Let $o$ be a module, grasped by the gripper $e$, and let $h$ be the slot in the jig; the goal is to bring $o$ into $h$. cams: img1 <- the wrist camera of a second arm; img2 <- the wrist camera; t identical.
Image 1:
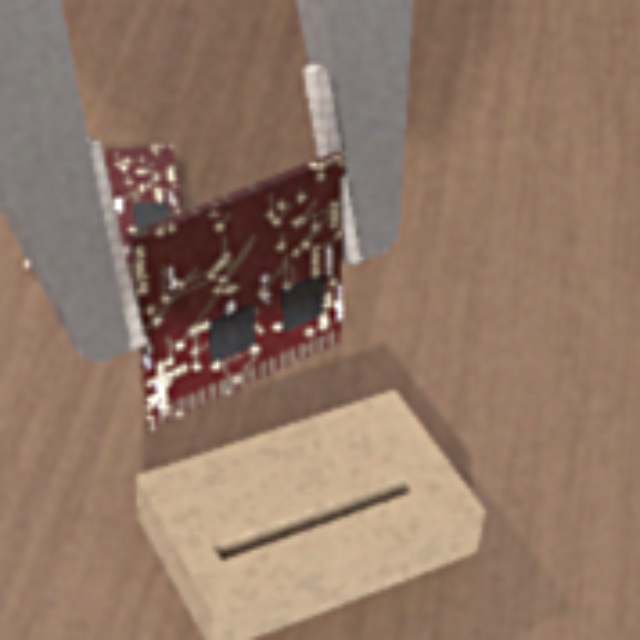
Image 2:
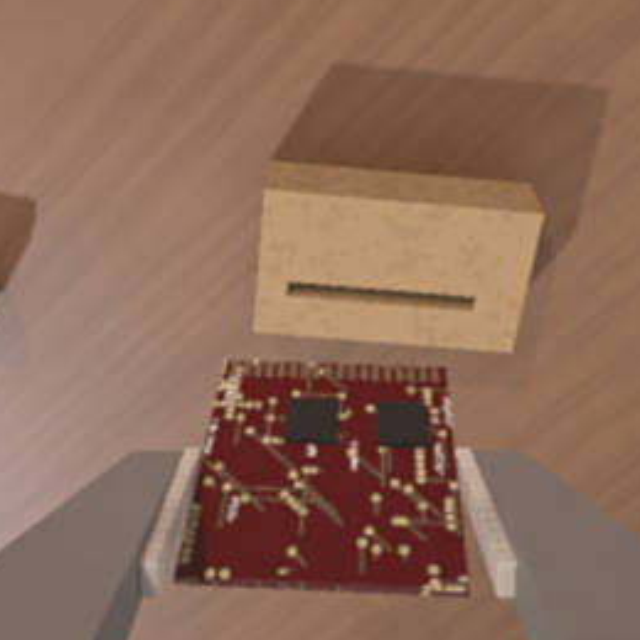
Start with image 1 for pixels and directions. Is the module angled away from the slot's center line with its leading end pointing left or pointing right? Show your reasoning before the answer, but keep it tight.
Leading end at (245, 382)
30 mm back along its center line: (241, 252)
If it were straight, that would be at (249, 250)
The difference has a component of 8.5 px left
At about 6.25 px/mm, that's 8.5 / 6.25 = 1.4 mm
Its tail end leans asin(1.4 / 30) = 3° that way, so its leading end points right
Answer: Right
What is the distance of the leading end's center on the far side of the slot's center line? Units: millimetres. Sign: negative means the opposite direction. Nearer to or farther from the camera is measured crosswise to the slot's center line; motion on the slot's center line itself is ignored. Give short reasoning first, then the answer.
Image 1: leading end at (245, 382), slot at (315, 518)
Image 2: leading end at (334, 366), slot at (382, 296)
Let g be the gap along the axis, d the offset away from image 1's camera, and s the offset to the right in image 1
s ≈ -13.8 mm
In image 1 it looks 22.3 mm out along the axis: 0.64 g + 0.77 d + 0.03 s = 22.3
In image 2 it looks 11.1 mm out along the axis: 0.59 g - 0.62 d + 0.52 s = 11.1
Solving: g = 33.1 mm, d = 2.0 mm
Answer: 2.0
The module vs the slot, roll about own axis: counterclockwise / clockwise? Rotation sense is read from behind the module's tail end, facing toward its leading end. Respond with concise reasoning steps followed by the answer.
Across its leading end, its midline runs from (149, 426) to (337, 340)
Matched to the slot, that would run from (144, 418) to (343, 347)
So it's rolled about 6° counterclockwise
Answer: Counterclockwise
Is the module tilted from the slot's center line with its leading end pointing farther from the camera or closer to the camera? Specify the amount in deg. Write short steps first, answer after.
If it were straight, the module would be seen about 45° from end-on
It's seen about 44° from end-on
Its tail end leans 45 - 44 = 1° closer to the camera, so its leading end points farther from the camera
Answer: Farther, 1°
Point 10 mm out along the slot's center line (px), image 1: (318, 483)
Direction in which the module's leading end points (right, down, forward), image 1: [-0.02, 0.76, 0.65]
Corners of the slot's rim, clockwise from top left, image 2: (288, 282), (476, 297), (474, 310), (287, 295)
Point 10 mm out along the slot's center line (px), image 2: (384, 326)
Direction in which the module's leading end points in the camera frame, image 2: [0.05, -0.40, 0.92]
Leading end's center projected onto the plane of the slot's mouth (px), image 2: (333, 258)
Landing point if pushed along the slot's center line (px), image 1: (242, 505)
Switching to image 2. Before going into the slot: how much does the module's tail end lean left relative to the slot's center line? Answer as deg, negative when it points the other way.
3
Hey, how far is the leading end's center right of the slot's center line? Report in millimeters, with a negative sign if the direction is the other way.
-9.7
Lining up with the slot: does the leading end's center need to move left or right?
Right
